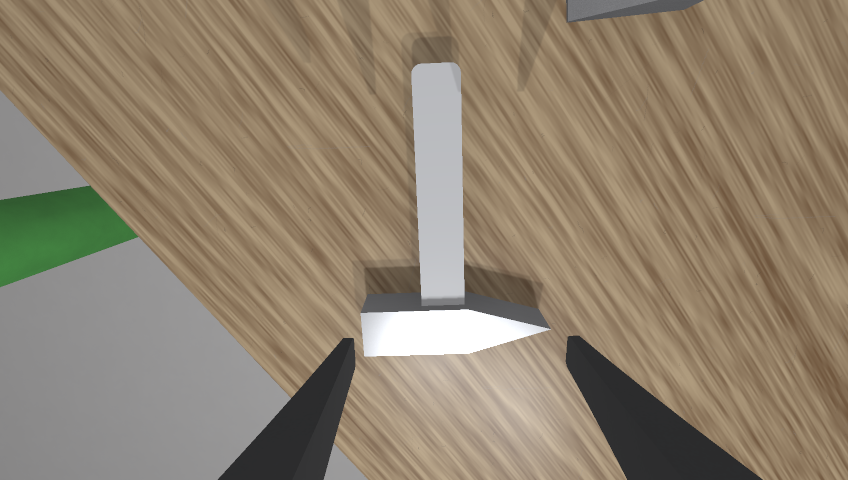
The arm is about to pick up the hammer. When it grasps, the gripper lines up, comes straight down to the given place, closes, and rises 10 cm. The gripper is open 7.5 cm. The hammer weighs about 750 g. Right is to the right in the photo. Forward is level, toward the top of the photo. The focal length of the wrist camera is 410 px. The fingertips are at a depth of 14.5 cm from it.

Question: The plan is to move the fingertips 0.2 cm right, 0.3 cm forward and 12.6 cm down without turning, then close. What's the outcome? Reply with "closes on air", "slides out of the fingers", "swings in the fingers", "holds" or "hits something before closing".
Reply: swings in the fingers

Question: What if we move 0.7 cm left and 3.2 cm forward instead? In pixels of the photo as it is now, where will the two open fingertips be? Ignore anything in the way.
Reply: (331, 264) and (555, 261)

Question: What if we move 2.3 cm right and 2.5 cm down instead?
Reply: (420, 320) and (602, 318)

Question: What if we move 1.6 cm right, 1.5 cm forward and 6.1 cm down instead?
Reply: (407, 258) and (560, 256)

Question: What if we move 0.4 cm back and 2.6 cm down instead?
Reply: (366, 327) and (545, 325)

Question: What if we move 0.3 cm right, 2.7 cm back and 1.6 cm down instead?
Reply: (371, 389) and (555, 388)

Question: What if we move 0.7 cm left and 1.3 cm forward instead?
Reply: (334, 317) and (550, 314)

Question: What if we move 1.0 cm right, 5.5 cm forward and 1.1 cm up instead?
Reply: (373, 205) and (630, 201)

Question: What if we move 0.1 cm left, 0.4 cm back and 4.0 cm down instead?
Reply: (369, 312) and (535, 310)
